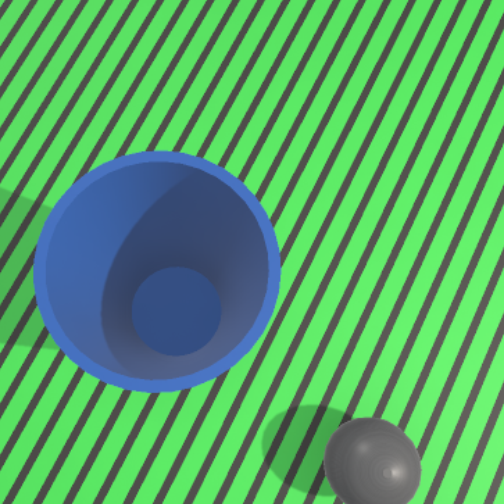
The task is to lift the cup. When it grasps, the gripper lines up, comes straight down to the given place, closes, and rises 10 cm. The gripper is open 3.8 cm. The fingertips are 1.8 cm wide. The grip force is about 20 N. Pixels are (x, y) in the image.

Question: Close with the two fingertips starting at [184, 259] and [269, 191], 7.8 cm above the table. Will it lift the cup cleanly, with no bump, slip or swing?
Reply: Yes.
